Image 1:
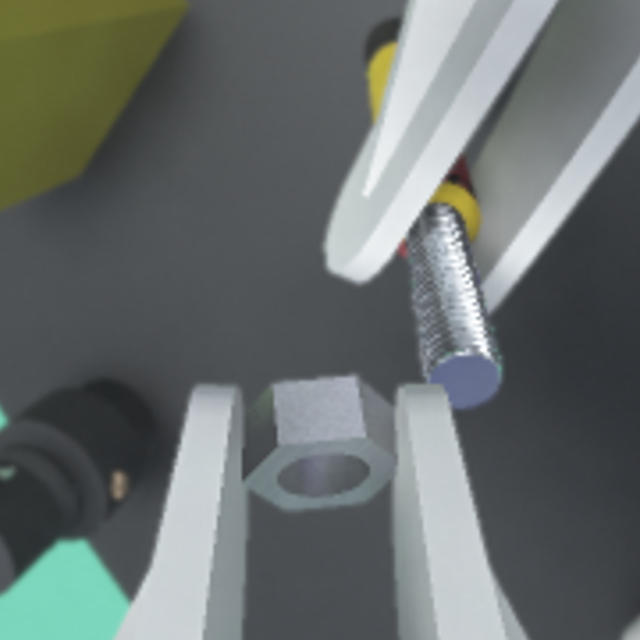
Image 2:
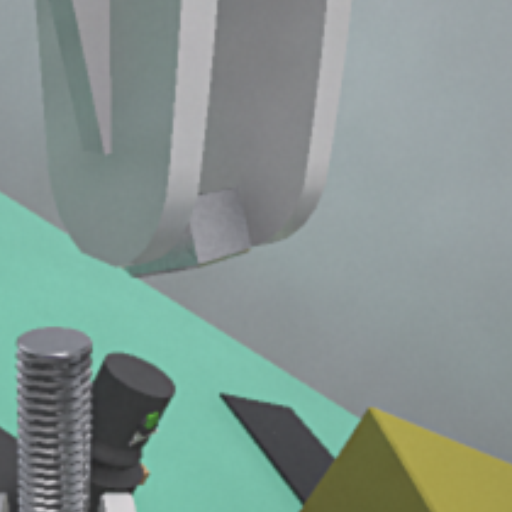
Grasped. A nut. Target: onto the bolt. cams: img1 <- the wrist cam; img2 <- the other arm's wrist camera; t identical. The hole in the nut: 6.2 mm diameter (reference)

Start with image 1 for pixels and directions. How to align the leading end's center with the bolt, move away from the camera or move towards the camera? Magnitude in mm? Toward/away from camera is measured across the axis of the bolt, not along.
2.7 mm away
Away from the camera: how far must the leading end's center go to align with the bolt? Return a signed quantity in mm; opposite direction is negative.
2.7
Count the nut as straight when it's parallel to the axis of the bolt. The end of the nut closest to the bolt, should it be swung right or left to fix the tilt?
It should be swung right.
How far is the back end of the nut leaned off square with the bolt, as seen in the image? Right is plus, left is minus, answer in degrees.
4°
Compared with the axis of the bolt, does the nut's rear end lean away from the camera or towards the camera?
away
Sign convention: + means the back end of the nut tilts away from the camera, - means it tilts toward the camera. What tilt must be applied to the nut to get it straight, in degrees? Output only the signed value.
-17
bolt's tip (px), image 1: (464, 381)
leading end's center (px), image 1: (315, 413)
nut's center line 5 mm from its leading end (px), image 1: (323, 474)
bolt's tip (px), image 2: (54, 339)
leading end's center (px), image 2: (186, 263)
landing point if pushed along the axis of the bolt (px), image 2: (183, 321)
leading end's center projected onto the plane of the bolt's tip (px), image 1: (315, 369)
